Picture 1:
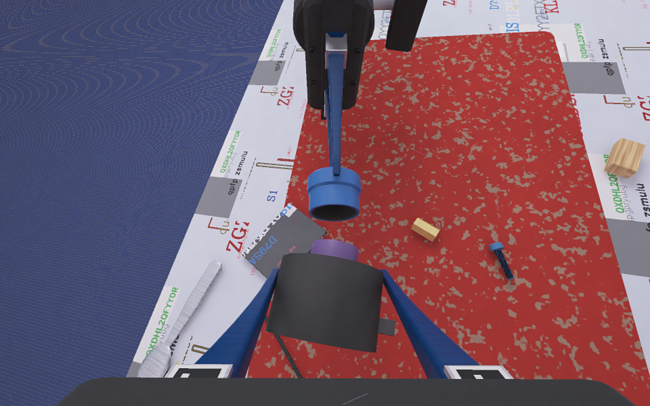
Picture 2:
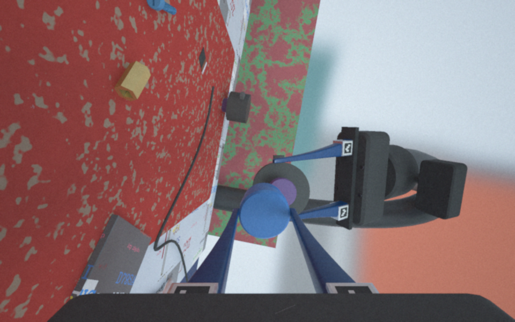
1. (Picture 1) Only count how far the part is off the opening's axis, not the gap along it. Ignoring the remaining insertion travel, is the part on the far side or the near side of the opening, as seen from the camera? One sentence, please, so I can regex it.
It is on the near side.

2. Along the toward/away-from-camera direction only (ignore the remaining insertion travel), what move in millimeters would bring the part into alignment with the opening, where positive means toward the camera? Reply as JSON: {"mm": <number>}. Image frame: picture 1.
{"mm": -18.3}

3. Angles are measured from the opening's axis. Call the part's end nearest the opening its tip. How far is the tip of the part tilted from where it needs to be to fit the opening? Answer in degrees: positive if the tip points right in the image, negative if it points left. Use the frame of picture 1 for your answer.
+10°
